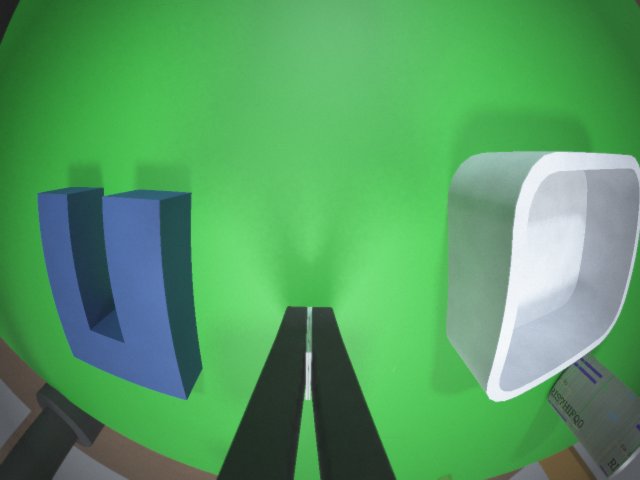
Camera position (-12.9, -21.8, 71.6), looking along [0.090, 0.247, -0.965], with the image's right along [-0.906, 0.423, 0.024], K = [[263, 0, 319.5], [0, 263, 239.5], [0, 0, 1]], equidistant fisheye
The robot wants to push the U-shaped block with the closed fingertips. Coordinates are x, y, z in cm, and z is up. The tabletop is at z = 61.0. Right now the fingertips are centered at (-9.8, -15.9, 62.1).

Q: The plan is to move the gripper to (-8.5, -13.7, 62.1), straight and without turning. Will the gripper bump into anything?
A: No
